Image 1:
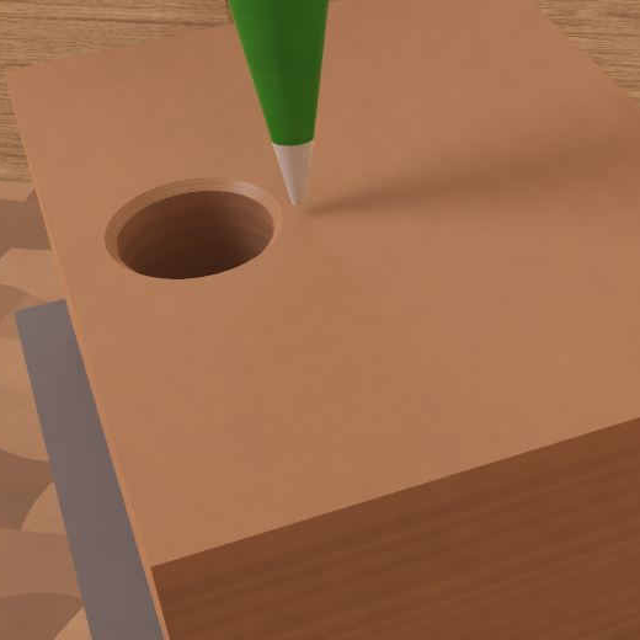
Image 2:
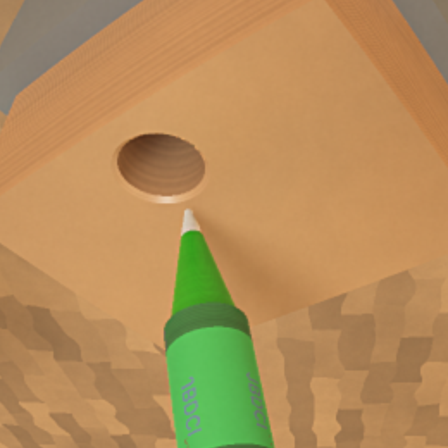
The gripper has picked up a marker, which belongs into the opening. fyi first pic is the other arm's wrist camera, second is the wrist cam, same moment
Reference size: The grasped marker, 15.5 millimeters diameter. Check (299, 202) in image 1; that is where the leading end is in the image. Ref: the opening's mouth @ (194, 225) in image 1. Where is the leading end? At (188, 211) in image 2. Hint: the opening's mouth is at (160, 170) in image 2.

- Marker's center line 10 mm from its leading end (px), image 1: (290, 116)
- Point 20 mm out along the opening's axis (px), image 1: (163, 64)
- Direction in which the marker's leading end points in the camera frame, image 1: [0.05, 0.88, 0.46]
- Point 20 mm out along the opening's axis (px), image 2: (146, 250)
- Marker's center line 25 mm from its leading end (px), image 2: (202, 307)
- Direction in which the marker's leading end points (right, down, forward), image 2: [-0.19, -0.75, 0.64]
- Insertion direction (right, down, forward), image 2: [0.02, -0.80, 0.61]
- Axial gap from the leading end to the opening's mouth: 1.3 mm
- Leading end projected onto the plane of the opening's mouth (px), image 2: (188, 207)
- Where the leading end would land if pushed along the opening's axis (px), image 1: (300, 212)
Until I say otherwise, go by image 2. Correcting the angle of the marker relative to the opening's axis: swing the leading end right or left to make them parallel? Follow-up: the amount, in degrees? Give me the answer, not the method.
11° right
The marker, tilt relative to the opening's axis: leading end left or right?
Left
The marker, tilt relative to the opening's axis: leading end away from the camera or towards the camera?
Away
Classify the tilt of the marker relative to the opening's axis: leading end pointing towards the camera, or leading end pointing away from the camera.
Away
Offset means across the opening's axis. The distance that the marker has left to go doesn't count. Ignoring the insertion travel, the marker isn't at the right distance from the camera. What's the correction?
Bring it closer to the camera.
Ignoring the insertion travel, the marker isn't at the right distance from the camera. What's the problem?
It's too far from the camera.
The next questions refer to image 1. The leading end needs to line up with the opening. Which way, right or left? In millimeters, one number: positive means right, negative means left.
-11.9
